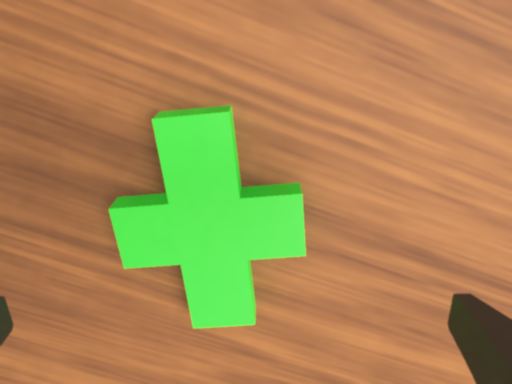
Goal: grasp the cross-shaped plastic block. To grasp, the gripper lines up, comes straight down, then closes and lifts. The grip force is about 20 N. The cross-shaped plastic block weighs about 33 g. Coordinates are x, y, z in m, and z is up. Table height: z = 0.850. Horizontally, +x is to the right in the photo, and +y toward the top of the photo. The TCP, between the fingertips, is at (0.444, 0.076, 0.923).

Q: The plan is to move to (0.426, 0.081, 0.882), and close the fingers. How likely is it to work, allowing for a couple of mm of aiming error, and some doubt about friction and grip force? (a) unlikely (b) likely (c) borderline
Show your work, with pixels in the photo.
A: Open fingertips: (22, 212) and (340, 208)
Their height above the table: 0.032 m
Way in: clear.
Between the pads: nothing. They close 0.021 m short of it.
Answer: a

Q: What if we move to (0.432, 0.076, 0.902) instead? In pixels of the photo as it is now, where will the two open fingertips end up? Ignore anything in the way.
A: (8, 259) and (373, 256)
